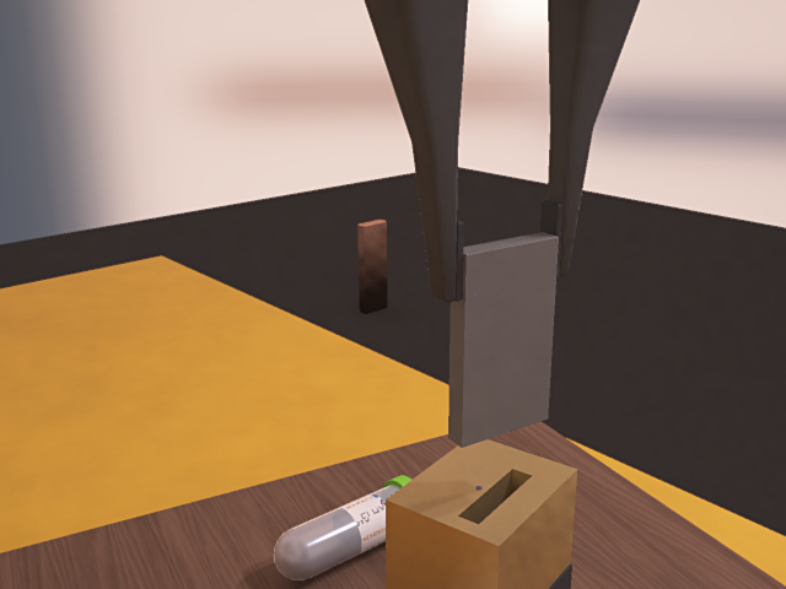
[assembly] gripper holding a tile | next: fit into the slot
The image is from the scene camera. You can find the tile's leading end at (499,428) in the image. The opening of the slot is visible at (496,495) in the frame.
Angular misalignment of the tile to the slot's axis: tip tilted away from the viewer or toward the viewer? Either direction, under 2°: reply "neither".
neither
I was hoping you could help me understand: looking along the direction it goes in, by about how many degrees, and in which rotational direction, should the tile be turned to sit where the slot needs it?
21° counterclockwise
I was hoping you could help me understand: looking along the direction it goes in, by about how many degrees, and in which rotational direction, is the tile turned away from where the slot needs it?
21° clockwise
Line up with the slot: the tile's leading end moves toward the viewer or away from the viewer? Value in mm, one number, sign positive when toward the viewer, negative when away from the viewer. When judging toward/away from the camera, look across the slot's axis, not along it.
-1.8
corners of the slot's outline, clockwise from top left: (457,516), (512,468), (532,475), (478,524)
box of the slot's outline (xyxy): [457, 468, 532, 524]
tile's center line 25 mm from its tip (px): (502,352)
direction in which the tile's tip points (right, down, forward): [0.01, 0.95, 0.32]
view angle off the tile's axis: 62°
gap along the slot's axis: 24.1 mm
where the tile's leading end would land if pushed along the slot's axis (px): (496,498)
